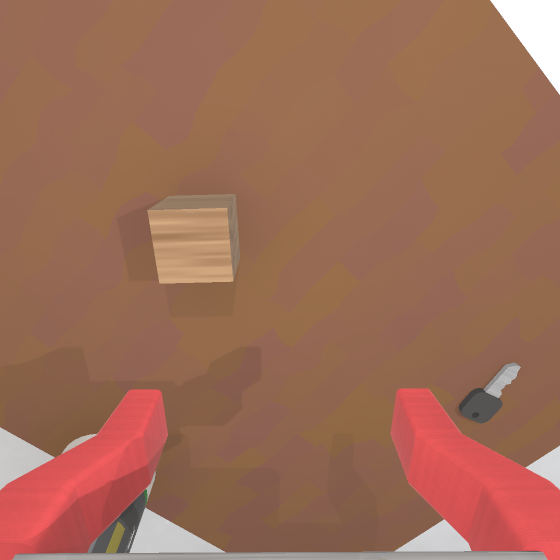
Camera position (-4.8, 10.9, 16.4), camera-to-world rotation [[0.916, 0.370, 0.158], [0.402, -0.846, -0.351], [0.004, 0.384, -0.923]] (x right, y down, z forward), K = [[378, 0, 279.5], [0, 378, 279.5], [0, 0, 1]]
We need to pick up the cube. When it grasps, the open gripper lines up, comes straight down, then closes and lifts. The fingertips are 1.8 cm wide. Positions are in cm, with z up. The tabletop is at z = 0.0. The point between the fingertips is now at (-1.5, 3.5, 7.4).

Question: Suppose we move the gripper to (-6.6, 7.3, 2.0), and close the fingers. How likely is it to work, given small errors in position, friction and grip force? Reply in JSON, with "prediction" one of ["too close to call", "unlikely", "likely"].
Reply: {"prediction": "likely"}

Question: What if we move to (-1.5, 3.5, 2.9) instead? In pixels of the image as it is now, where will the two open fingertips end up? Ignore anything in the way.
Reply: (195, 335) and (362, 335)

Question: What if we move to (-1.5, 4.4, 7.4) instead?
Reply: (174, 392) and (408, 391)

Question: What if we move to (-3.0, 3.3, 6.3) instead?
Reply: (131, 380) and (343, 379)

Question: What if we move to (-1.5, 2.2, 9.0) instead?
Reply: (135, 487) and (386, 486)

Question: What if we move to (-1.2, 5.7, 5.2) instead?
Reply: (213, 322) and (418, 321)

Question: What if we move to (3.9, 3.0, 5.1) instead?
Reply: (313, 425) and (492, 425)
